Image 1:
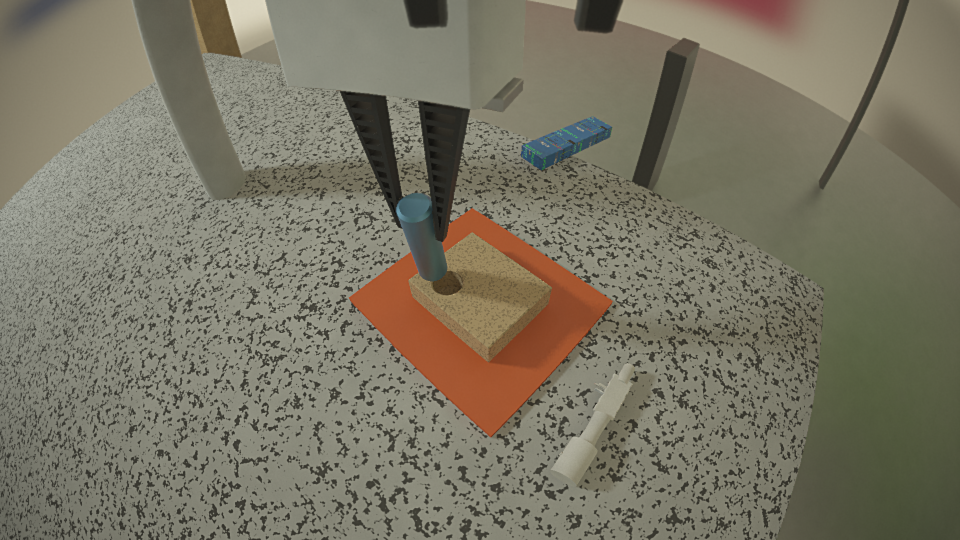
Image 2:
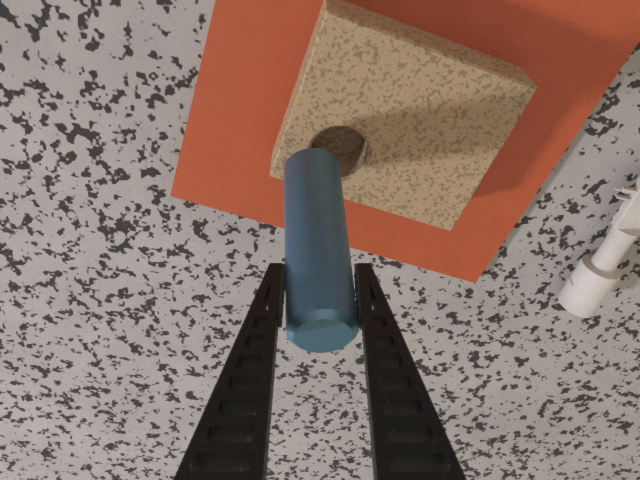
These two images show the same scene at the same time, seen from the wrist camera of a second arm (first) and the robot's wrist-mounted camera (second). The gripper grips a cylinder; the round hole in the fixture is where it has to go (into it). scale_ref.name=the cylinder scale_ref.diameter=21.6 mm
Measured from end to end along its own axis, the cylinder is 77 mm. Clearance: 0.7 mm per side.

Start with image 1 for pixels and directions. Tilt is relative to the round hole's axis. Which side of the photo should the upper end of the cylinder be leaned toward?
The right.

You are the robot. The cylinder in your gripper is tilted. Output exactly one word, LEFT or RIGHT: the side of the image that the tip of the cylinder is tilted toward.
RIGHT

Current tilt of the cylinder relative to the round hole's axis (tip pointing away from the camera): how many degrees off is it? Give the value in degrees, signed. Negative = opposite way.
10

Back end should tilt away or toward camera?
away

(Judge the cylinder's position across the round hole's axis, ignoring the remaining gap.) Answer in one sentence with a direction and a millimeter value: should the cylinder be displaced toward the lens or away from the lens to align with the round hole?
It should be displaced 5.6 mm toward the lens.
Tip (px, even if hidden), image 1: [433, 269]
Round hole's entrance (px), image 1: [447, 281]
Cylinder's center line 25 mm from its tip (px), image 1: [427, 252]
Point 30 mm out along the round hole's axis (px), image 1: [444, 255]
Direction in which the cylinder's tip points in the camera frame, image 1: [0.04, 0.47, 0.88]
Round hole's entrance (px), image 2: [339, 153]
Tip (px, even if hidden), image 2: [311, 167]
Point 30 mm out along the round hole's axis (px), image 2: [341, 193]
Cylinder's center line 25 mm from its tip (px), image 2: [314, 212]
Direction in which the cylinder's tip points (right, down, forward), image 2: [-0.05, -0.73, 0.68]
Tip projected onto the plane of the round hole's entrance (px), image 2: [311, 155]
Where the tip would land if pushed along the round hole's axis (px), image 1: [434, 277]

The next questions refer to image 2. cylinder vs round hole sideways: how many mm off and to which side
10.8 mm, left

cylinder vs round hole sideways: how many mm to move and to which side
10.8 mm, right
